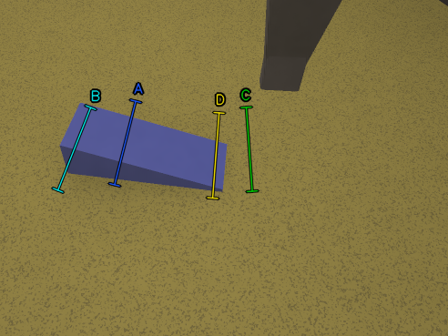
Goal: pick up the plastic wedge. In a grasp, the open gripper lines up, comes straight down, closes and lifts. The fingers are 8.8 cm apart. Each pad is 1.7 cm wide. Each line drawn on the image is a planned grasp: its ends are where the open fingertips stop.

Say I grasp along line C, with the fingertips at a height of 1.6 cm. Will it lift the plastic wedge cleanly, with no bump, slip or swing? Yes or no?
No
